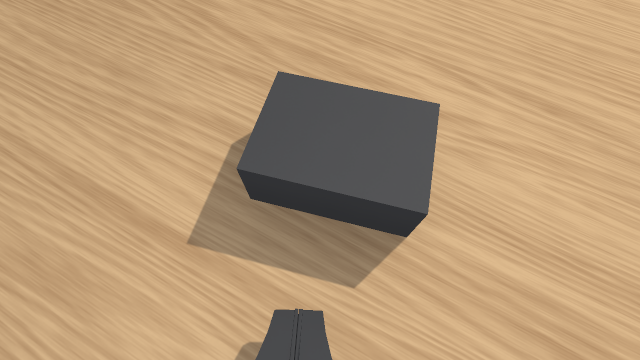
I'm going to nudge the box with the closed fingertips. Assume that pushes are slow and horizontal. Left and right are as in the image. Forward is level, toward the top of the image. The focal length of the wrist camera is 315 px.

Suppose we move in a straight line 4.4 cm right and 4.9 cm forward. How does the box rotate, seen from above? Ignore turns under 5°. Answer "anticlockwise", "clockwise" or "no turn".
anticlockwise
